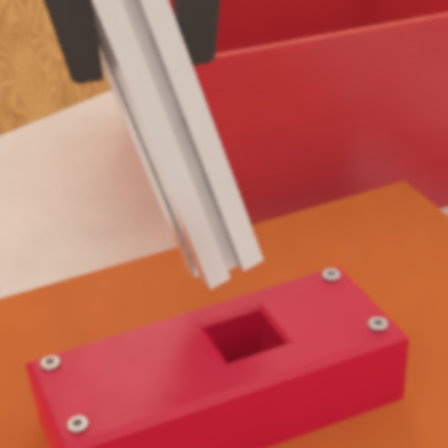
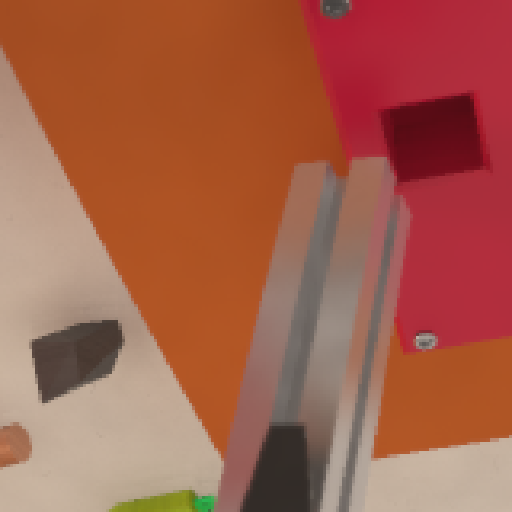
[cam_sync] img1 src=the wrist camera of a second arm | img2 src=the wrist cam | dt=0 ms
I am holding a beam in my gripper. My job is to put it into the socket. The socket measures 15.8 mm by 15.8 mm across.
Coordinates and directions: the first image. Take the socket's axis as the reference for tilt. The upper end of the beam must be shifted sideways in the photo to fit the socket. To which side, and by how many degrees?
Right, 16°
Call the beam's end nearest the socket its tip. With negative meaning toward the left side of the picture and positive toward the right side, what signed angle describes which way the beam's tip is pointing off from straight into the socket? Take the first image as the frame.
+16°
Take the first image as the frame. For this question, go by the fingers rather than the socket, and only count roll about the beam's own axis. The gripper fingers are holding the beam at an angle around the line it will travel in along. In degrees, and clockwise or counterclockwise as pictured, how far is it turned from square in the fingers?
13 degrees, counterclockwise
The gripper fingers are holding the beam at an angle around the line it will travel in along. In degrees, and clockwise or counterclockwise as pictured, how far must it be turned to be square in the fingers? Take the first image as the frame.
13 degrees, clockwise
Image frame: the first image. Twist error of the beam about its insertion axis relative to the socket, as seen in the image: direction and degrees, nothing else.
counterclockwise 3°
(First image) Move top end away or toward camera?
toward
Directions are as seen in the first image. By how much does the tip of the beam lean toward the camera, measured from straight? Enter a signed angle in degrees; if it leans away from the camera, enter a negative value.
8°
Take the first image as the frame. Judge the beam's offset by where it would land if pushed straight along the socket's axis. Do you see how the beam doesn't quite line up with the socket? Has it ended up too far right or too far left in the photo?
It's ended up too far left.
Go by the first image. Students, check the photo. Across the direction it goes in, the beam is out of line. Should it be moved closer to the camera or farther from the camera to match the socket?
Closer
